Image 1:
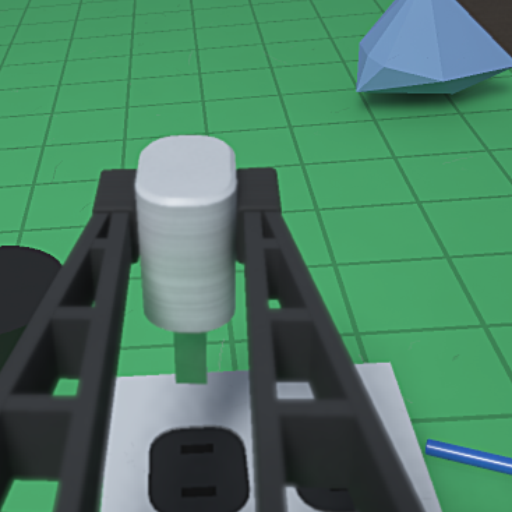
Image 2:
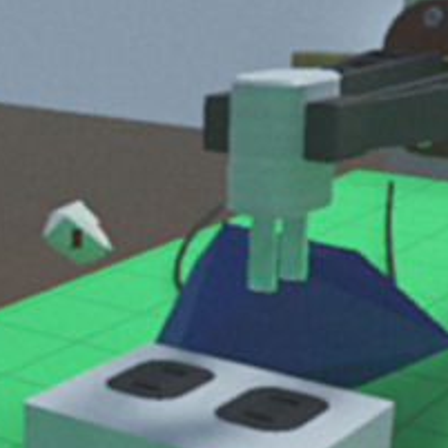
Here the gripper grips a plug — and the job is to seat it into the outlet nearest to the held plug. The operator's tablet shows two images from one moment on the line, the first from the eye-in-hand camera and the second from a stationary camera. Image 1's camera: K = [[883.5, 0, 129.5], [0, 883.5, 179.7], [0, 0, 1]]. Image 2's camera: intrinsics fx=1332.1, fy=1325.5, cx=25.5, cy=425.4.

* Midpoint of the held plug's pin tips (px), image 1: [192, 361]
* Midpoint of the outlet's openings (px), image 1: [197, 469]
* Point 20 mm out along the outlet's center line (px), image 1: [192, 401]
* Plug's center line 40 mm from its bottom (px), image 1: [187, 196]
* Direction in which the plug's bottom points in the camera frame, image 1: [0.06, 0.87, 0.50]
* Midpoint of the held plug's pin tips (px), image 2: [277, 284]
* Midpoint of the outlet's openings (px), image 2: [272, 408]
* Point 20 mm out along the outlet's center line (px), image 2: [277, 329]
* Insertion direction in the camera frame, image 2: [0.01, 0.92, 0.39]
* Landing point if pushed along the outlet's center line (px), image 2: [269, 408]
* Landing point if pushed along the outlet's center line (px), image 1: [201, 469]

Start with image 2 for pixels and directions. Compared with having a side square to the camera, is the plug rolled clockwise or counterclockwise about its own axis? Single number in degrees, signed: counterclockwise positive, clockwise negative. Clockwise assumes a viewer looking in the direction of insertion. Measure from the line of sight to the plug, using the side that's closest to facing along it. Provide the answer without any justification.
-32

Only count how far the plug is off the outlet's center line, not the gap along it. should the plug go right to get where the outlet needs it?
yes

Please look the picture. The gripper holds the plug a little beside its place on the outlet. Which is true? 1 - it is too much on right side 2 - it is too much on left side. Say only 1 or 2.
2

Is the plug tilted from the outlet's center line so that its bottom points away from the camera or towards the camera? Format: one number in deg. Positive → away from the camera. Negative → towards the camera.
-3

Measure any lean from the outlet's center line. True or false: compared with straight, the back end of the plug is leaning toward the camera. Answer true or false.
false
